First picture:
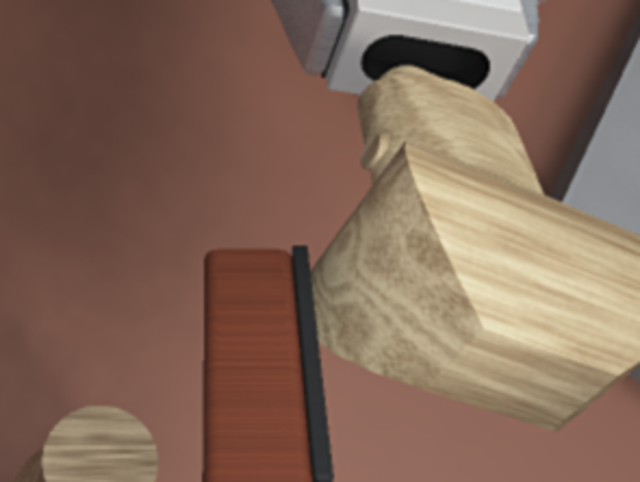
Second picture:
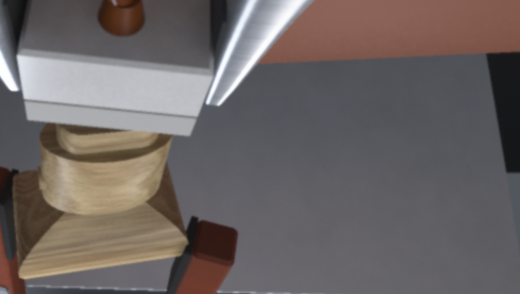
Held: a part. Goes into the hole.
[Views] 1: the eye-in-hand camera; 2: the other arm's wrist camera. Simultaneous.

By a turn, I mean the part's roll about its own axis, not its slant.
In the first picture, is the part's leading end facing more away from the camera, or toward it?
away
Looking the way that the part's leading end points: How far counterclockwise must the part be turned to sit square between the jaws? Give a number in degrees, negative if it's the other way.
25
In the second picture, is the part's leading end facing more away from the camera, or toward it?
toward
